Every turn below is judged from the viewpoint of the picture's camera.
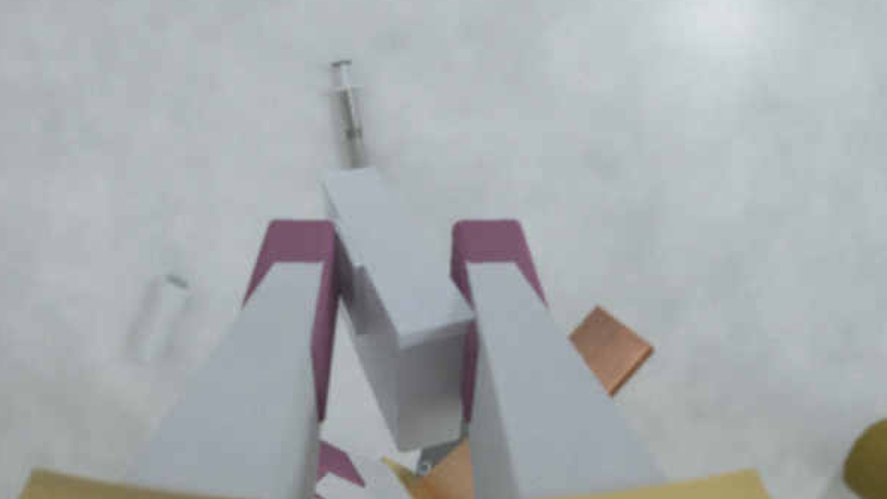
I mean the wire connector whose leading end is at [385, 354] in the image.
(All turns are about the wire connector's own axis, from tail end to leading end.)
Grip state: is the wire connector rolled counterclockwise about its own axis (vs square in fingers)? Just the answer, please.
yes
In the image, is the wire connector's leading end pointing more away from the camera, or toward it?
away
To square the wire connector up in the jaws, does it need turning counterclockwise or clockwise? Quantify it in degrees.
clockwise, 18 deg
